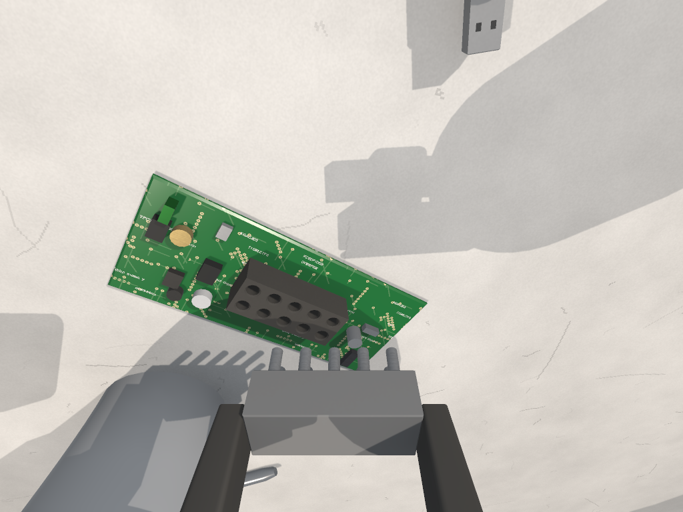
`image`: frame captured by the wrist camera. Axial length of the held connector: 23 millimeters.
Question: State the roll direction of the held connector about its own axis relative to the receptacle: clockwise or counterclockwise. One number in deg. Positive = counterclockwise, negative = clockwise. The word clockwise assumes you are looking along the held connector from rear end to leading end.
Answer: 33.3
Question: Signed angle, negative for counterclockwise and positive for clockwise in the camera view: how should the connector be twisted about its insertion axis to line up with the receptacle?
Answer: 33.3°
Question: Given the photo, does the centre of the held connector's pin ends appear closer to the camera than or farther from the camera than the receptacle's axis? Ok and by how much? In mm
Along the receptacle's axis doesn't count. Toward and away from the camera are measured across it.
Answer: 9.3 mm closer
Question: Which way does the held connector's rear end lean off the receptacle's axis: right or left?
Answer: Left
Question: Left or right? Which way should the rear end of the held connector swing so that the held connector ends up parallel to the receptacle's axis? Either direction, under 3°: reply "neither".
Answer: Right
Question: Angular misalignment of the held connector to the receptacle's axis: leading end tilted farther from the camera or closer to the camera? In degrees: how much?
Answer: 2.2° farther
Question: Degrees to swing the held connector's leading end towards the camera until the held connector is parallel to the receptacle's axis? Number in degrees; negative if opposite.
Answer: 2.2
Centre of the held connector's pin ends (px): (334, 360)
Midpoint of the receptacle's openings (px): (289, 314)
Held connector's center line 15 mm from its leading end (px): (333, 407)
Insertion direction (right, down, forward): [-0.08, -0.60, 0.80]
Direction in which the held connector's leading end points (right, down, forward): [0.00, -0.57, 0.82]
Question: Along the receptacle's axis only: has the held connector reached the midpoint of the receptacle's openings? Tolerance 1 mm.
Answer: No
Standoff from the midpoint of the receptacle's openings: 28.0 mm
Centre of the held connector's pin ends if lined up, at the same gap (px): (286, 382)
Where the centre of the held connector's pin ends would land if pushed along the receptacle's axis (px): (328, 294)
